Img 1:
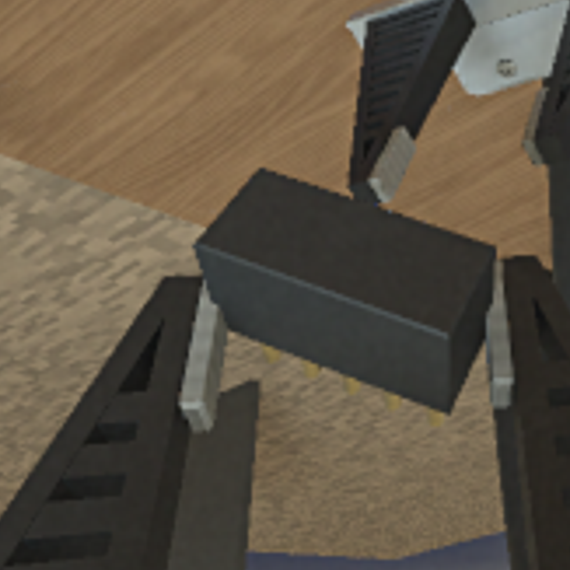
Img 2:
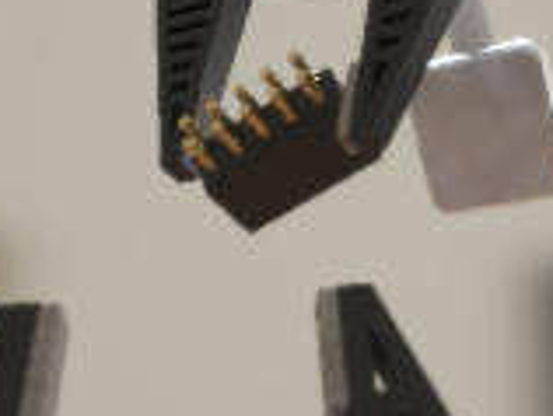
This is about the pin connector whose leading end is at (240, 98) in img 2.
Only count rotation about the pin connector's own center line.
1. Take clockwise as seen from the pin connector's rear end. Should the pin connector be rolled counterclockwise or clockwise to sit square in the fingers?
Counterclockwise

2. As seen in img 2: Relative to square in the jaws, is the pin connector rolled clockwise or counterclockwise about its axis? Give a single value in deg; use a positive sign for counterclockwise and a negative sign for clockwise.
27
